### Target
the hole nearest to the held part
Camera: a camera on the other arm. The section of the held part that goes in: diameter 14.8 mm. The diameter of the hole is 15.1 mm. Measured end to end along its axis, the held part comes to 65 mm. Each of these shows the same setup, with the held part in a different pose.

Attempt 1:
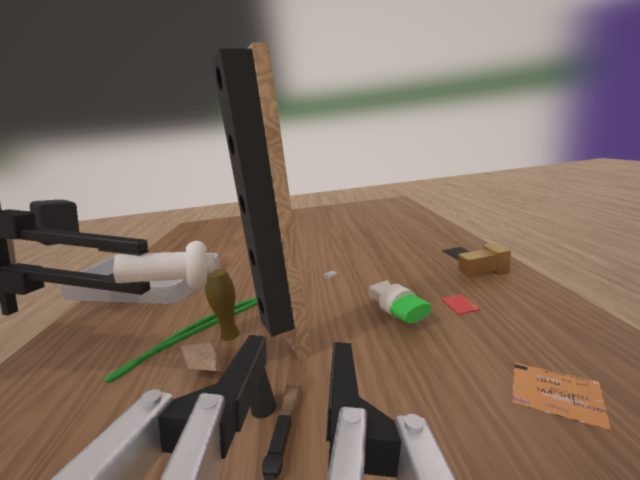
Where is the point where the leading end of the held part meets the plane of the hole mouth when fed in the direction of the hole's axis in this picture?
(251, 254)
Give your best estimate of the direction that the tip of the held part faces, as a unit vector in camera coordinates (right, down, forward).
[0.94, -0.02, 0.35]
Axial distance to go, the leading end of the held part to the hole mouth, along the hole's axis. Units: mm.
29 mm

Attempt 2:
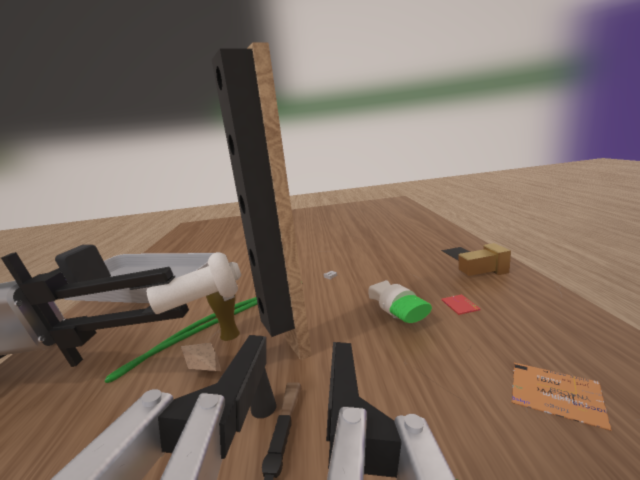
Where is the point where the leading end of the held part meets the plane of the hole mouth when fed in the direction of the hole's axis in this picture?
(254, 264)
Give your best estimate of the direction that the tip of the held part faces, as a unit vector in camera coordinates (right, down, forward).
[0.90, -0.34, 0.27]
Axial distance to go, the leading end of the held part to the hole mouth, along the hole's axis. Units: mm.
13 mm
